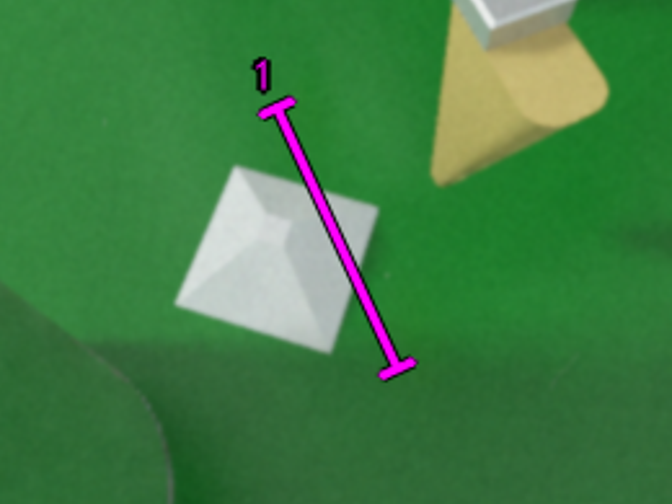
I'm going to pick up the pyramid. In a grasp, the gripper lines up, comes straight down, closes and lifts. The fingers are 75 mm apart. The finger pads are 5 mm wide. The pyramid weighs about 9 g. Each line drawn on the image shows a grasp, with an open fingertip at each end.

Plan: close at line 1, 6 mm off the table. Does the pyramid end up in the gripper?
No.
